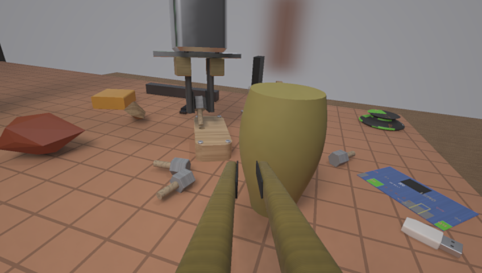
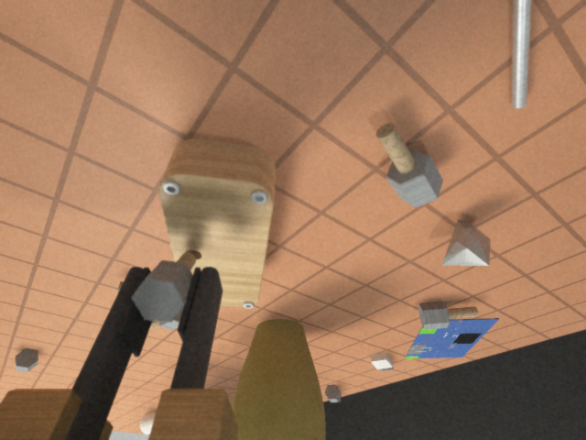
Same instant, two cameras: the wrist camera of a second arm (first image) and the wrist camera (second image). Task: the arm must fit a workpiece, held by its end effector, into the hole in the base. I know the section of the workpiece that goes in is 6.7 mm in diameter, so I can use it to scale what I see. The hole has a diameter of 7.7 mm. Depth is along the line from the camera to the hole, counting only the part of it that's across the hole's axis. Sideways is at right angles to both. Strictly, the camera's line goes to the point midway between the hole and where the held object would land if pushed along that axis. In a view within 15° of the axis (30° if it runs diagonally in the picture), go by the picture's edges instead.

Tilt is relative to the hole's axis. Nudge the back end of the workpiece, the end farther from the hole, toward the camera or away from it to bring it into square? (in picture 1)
Toward the camera
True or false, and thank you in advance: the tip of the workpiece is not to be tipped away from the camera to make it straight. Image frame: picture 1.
False
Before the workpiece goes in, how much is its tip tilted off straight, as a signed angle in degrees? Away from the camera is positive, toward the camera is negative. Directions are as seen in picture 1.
-33°
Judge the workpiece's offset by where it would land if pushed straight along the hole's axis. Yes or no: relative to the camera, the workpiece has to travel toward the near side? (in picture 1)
Yes
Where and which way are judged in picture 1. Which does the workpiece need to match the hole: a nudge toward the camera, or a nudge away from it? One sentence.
It needs a nudge toward the camera.
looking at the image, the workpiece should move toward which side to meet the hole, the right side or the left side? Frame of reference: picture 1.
the right side
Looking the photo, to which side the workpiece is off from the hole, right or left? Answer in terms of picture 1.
Left
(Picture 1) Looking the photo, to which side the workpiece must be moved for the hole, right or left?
Right
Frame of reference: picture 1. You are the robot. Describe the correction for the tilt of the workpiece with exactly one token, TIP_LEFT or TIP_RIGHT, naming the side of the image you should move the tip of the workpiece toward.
TIP_LEFT
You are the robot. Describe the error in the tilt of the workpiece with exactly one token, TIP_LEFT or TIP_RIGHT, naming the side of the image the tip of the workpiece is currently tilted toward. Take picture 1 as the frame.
TIP_RIGHT
